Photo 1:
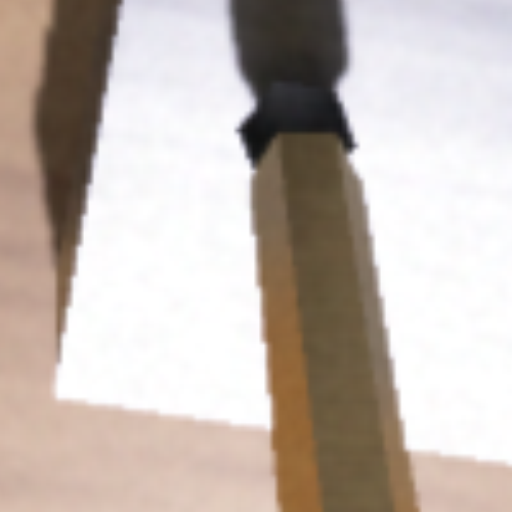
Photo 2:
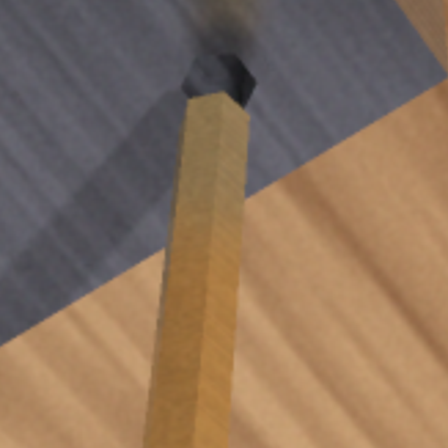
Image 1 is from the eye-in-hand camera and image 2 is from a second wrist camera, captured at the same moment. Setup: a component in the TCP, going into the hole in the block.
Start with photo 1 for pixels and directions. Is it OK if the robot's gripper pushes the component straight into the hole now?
No. Turn the component 9 deg clockwise, as seen from its back end. Then guide it straight in.

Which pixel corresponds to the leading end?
[305, 179]

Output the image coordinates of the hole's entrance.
[296, 137]

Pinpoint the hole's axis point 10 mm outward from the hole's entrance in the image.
[310, 232]

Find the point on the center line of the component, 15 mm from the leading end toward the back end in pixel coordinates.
[325, 331]

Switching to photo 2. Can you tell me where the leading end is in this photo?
[214, 120]

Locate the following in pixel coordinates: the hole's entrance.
[219, 85]

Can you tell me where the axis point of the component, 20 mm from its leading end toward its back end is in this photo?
[197, 304]

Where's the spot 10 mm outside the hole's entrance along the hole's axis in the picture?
[211, 165]

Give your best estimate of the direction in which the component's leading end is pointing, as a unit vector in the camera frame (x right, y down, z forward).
[0.01, -0.62, 0.79]

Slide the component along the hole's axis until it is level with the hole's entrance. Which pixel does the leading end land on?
[217, 84]

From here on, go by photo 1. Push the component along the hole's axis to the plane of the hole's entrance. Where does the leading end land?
[299, 137]

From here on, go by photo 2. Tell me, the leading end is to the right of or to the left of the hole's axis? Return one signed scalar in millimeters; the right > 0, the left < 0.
0

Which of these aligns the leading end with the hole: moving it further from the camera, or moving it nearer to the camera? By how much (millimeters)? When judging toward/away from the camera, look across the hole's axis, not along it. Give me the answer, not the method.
0 mm

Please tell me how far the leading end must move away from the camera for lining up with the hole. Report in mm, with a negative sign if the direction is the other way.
0
